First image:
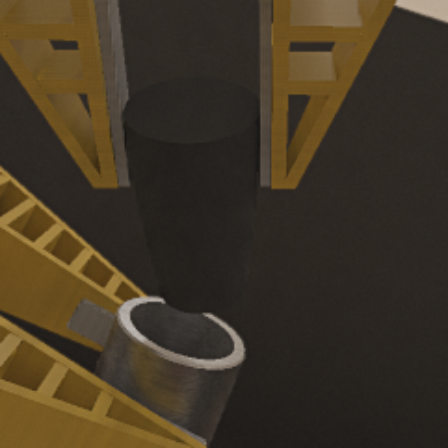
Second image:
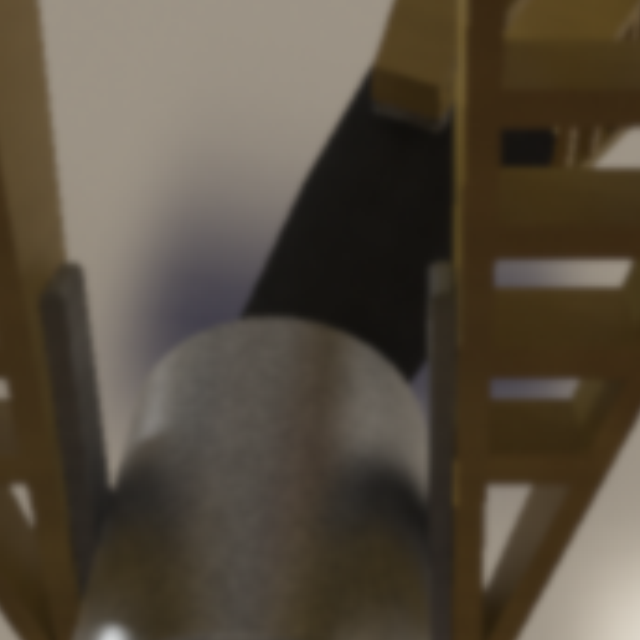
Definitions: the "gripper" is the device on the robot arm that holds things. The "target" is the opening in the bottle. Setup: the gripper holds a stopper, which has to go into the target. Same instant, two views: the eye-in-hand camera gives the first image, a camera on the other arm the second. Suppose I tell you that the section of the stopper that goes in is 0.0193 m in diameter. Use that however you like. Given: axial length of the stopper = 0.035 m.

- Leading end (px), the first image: (202, 282)
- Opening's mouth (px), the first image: (182, 329)
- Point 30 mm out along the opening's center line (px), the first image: (241, 178)
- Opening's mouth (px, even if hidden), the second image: (280, 443)
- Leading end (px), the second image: (308, 378)
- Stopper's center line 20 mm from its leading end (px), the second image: (398, 224)
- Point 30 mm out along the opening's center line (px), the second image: (300, 269)
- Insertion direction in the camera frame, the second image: [0.00, 0.65, -0.76]
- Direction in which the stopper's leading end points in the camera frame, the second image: [-0.40, 0.80, -0.45]
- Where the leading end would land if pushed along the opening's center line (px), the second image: (301, 445)
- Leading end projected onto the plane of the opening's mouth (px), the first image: (182, 333)
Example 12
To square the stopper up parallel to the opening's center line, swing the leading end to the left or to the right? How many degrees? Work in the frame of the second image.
20° right
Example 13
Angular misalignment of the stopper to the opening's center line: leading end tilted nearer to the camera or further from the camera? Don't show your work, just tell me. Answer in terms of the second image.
Further
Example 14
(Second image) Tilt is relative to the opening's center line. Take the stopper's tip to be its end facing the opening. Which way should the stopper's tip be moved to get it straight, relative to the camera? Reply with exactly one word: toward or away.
toward
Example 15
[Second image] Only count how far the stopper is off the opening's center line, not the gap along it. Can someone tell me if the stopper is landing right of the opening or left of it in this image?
It's landing right of it.
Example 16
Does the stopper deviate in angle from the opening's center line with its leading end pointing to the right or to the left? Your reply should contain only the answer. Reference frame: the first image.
Right
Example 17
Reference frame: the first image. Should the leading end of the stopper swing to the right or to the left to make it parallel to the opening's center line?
Left
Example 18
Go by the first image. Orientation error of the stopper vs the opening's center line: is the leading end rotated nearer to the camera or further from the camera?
Further
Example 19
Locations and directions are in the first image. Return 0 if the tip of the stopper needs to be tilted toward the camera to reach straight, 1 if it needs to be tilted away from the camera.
0
